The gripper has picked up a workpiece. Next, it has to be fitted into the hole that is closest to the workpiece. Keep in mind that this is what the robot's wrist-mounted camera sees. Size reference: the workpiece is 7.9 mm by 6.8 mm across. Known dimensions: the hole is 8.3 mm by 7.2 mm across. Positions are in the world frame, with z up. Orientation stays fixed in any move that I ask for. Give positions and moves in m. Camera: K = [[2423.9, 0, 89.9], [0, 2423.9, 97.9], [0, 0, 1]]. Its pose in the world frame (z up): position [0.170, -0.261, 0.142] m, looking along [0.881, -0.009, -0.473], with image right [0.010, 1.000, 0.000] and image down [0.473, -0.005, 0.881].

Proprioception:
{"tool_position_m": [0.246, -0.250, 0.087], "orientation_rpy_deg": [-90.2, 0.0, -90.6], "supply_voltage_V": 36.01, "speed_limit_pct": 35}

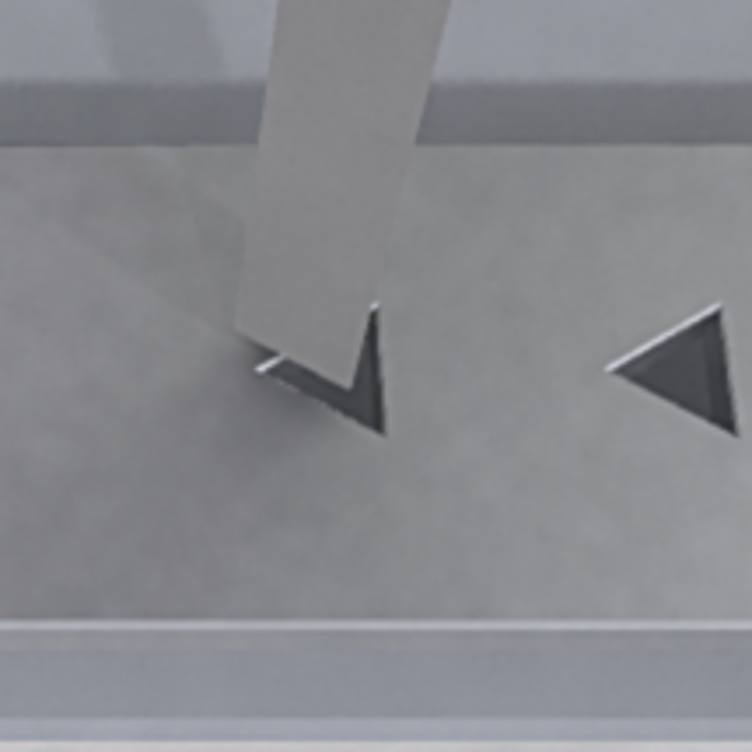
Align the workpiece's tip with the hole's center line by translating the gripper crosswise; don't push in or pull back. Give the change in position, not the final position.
[0.000, 0.002, 0.002]
